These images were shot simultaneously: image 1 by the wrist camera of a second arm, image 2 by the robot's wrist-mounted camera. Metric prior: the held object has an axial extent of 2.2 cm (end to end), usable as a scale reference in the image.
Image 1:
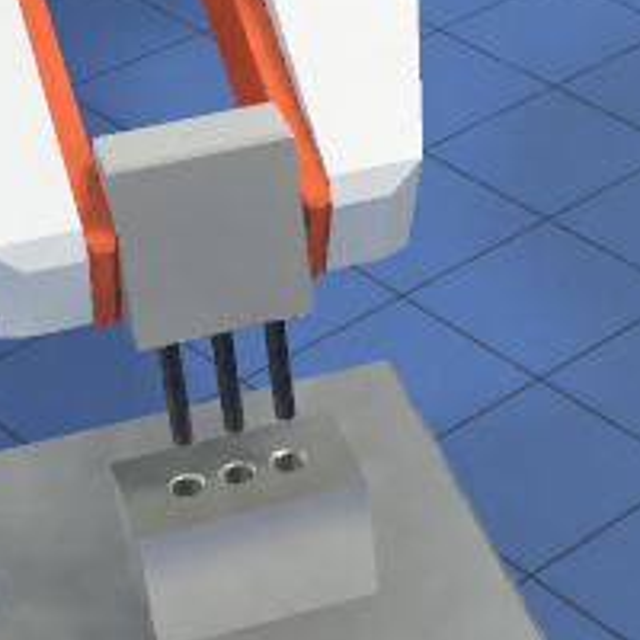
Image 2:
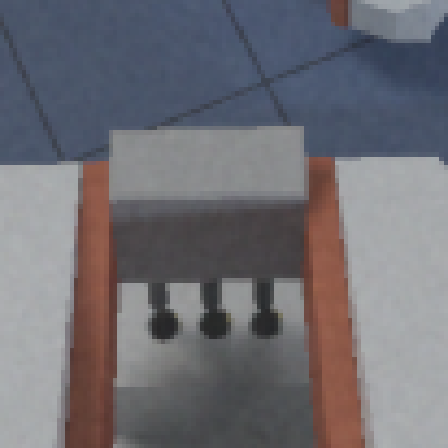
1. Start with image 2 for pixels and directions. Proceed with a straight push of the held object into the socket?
Yes. It's lined up and straight, so push it straight in.

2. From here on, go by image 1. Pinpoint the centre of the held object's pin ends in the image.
(234, 427)

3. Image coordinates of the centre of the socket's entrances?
(237, 472)

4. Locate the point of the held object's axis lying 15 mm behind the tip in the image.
(207, 235)

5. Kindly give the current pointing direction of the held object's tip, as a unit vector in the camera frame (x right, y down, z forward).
[0.02, 0.78, 0.62]

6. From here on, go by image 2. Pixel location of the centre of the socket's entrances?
(215, 323)

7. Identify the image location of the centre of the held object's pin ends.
(211, 301)

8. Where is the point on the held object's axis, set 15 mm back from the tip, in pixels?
(208, 211)

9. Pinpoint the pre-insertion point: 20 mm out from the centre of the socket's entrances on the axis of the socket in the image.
(212, 203)

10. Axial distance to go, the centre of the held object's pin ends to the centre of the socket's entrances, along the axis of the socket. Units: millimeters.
3.9 mm

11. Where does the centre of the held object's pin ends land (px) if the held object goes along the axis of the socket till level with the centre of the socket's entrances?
(211, 322)

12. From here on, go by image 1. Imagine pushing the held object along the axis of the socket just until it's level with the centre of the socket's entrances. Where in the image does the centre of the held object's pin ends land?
(241, 472)
